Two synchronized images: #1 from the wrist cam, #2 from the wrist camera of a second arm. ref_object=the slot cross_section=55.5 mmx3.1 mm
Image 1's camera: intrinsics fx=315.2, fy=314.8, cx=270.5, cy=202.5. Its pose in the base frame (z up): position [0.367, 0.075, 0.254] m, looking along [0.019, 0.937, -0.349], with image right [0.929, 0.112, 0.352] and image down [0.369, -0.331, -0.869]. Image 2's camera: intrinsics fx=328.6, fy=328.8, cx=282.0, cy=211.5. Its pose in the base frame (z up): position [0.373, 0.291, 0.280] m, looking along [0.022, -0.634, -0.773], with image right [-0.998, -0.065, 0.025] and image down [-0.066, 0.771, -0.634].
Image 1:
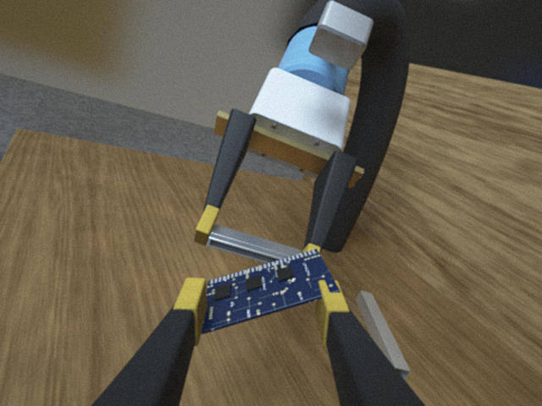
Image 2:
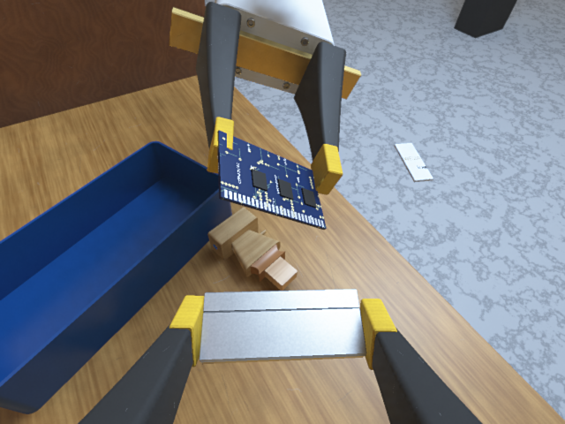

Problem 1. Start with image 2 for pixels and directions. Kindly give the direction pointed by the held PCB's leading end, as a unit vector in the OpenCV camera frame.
[0.13, 0.83, -0.54]

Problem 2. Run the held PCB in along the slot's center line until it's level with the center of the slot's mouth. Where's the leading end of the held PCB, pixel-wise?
(281, 285)

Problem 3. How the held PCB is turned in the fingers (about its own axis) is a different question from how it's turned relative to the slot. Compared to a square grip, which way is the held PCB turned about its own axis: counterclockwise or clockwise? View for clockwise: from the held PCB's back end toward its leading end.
counterclockwise

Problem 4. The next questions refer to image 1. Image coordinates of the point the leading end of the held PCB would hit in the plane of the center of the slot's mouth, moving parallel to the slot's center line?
(262, 242)

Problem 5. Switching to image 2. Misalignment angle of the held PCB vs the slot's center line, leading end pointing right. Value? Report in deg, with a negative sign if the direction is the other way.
5

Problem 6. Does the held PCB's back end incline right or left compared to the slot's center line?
left

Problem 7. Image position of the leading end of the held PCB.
(278, 215)

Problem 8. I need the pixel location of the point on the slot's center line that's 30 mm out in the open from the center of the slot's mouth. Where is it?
(278, 225)

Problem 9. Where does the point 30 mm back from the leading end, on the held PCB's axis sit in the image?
(270, 161)

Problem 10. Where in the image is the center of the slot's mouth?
(281, 292)

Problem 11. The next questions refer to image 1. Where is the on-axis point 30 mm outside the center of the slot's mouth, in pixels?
(256, 281)

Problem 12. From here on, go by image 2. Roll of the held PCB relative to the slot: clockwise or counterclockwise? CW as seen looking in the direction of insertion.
counterclockwise

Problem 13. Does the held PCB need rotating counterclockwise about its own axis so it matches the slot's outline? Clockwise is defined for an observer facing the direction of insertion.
no

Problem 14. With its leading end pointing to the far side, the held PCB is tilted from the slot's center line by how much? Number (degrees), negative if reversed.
-1

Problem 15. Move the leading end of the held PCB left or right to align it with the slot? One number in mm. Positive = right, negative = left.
-0.3

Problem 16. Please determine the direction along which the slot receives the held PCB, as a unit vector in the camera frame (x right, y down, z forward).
[0.05, 0.85, -0.52]

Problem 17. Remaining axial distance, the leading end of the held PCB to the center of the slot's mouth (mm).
29.7 mm

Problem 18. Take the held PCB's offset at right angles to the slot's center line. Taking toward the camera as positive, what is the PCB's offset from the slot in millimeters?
8.8 mm

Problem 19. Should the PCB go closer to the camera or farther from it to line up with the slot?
Farther

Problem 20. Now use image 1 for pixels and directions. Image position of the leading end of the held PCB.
(262, 265)

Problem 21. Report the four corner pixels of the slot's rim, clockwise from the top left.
(210, 239), (302, 266), (300, 271), (209, 244)

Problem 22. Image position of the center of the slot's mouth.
(256, 256)

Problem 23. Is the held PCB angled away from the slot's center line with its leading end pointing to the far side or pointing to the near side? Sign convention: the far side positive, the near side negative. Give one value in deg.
-3

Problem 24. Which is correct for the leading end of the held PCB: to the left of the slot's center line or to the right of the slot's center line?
right

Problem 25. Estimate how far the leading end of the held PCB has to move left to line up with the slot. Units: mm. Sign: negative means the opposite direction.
3.2
